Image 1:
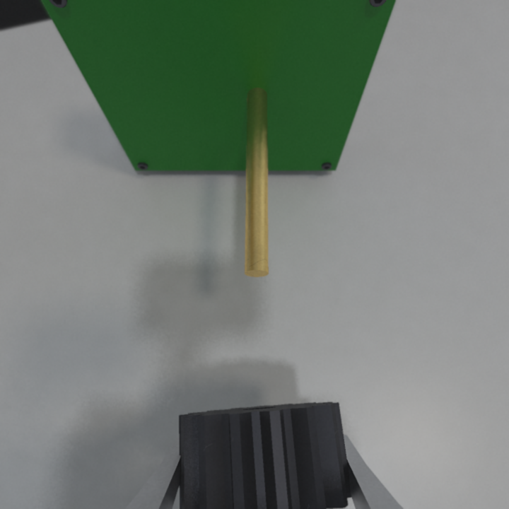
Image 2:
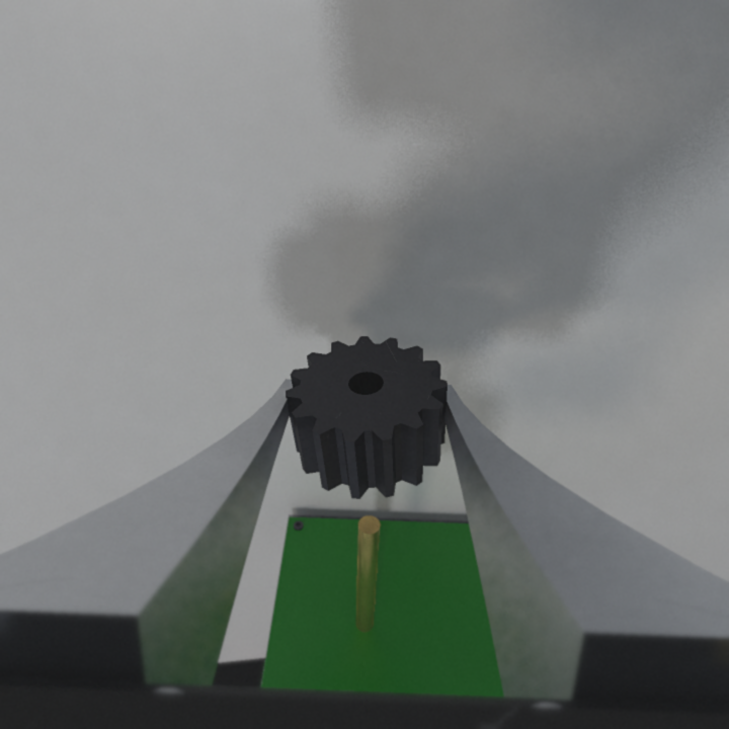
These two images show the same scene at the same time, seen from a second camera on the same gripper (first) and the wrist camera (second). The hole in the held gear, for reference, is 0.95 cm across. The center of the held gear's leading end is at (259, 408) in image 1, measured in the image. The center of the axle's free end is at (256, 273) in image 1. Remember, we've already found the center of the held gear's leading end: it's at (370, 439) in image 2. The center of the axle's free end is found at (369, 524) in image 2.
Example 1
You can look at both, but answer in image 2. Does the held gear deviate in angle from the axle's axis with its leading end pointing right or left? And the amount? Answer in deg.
Right, 5 deg

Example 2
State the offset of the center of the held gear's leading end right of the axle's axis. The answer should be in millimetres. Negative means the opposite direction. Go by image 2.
-1

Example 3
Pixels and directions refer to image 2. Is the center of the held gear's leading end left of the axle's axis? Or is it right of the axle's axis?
Left
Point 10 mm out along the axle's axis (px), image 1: (256, 306)
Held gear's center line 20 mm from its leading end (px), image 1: (265, 492)
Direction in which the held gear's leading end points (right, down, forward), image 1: [-0.08, -0.94, 0.34]
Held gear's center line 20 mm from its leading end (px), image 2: (366, 387)
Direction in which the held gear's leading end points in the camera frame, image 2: [0.06, 0.78, 0.62]
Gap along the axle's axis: 38 mm
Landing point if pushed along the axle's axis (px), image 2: (367, 517)
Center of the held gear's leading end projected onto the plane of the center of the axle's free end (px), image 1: (259, 276)
